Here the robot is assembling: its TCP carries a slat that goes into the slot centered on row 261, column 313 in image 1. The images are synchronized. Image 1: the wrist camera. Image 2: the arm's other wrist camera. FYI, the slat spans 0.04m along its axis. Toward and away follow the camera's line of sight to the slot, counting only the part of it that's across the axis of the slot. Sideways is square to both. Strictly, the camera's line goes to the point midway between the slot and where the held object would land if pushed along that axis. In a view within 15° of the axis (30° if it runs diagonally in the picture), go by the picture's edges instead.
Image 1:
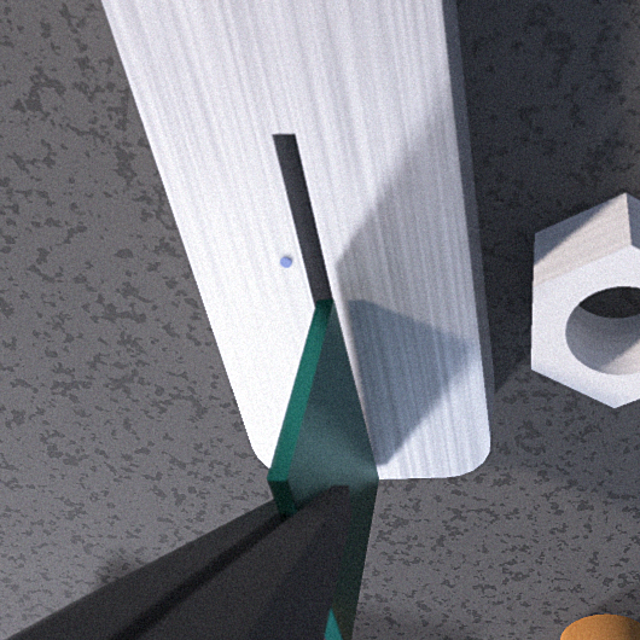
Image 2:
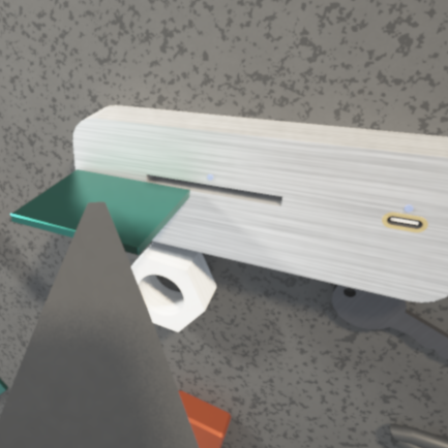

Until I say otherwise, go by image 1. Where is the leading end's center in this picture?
(351, 395)
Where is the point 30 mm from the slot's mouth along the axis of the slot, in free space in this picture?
(275, 380)
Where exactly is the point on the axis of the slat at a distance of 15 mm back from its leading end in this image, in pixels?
(337, 456)
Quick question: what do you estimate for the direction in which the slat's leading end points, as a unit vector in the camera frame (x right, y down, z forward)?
[-0.01, -0.68, 0.73]
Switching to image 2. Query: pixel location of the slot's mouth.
(209, 189)
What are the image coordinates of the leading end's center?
(130, 182)
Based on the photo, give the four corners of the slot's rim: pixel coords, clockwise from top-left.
(146, 174), (282, 196), (281, 206), (146, 183)
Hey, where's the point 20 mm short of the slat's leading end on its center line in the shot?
(103, 205)
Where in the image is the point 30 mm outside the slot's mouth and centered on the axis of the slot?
(179, 231)
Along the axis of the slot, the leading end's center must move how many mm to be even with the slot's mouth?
2 mm
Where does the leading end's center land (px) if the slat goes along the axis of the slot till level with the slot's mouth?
(132, 180)
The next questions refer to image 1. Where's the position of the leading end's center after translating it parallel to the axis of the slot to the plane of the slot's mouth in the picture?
(352, 389)
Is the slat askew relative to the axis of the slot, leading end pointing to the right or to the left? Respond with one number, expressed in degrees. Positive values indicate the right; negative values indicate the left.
-1
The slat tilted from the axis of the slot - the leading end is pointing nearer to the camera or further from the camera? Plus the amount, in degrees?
2° nearer
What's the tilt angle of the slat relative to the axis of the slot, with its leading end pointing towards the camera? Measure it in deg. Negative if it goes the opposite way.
2
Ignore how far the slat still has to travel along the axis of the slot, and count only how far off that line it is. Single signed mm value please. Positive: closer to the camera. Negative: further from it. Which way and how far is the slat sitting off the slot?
-26
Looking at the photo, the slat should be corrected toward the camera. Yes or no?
Yes
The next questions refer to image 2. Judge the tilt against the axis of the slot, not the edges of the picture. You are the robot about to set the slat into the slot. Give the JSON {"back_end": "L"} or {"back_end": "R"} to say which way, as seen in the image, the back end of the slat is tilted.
{"back_end": "L"}
